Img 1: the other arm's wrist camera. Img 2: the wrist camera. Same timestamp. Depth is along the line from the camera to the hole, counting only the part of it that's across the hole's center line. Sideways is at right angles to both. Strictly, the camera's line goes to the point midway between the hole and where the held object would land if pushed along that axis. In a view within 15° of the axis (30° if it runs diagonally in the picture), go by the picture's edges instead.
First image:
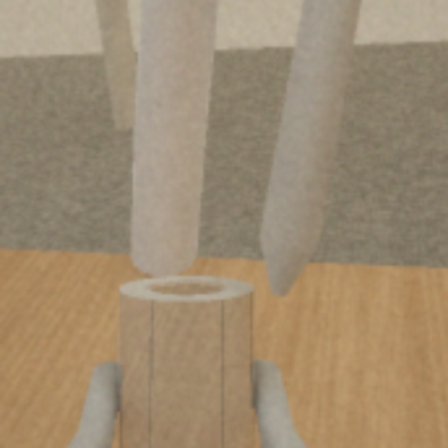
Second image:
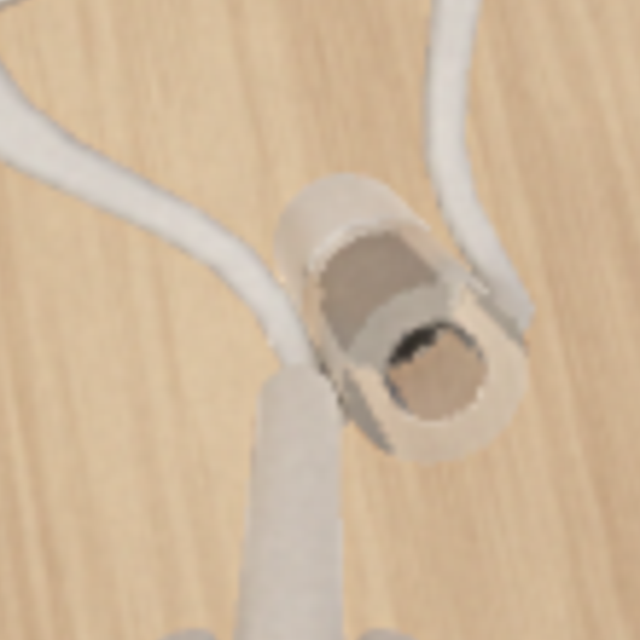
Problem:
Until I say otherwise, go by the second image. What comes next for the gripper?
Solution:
Tilt the grasped test tube's rear end 11° to the right, pivoting on its tip. Move the grasped test tube 13.6 mm to the right and 8.9 mm further from the camera. Then push it straight in.
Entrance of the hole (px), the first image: (187, 287)
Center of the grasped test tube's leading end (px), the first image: (278, 294)
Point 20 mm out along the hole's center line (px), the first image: (187, 165)
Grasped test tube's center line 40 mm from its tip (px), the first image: (325, 40)
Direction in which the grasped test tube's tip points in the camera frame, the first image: [-0.19, 0.98, -0.06]
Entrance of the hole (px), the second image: (436, 374)
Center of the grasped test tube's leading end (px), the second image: (298, 372)
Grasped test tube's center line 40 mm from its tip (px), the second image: (291, 570)
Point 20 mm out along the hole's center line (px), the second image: (484, 441)
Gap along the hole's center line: 0.3 mm
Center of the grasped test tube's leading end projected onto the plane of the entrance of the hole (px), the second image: (298, 372)
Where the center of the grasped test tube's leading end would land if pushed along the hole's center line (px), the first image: (278, 296)
